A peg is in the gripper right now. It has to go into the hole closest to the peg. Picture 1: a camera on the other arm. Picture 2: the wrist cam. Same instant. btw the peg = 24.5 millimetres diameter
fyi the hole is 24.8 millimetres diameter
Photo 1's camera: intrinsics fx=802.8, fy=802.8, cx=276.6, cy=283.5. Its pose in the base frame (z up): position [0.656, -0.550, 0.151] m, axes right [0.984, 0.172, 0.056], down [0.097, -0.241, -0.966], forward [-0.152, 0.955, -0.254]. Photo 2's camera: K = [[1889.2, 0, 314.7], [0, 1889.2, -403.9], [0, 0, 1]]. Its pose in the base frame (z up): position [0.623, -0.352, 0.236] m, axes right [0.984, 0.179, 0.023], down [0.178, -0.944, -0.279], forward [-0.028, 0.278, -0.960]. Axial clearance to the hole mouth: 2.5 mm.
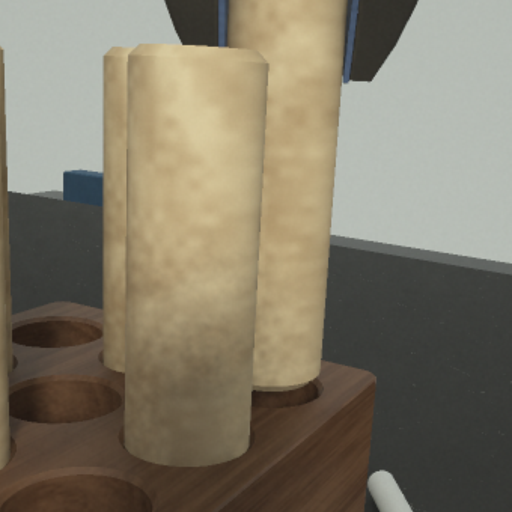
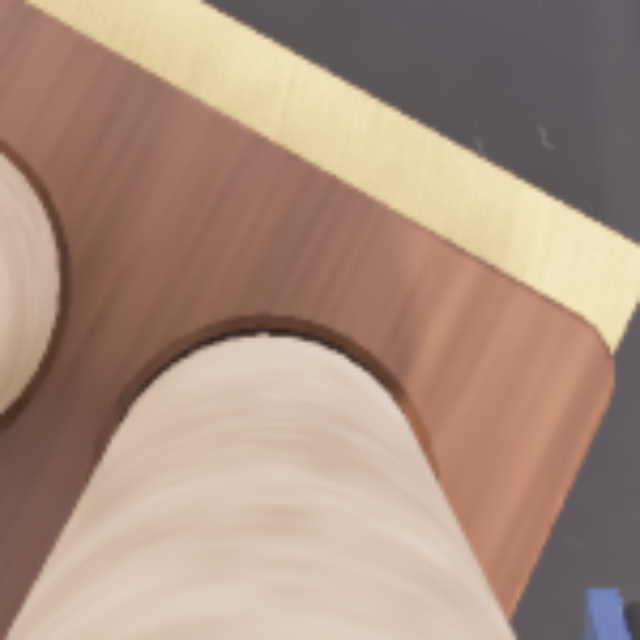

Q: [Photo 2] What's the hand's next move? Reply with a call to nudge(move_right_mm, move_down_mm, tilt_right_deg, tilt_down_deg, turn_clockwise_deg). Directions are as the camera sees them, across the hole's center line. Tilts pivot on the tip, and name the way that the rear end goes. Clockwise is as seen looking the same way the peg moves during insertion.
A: nudge(-0.1, 0.0, 0, 0, 0)
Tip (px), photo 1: [266, 374]
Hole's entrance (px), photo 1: [265, 384]
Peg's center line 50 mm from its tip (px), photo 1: [279, 157]
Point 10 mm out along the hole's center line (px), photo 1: [268, 343]
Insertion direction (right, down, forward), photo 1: [-0.06, 0.97, 0.25]
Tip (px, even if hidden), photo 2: [264, 510]
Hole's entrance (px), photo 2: [263, 504]
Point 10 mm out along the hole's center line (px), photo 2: [262, 531]
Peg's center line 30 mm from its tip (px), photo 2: [262, 605]
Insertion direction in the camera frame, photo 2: [-0.02, 0.28, 0.96]
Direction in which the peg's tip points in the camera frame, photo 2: [-0.02, 0.28, 0.96]
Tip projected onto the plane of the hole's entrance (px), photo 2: [264, 504]
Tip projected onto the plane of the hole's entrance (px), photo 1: [266, 384]
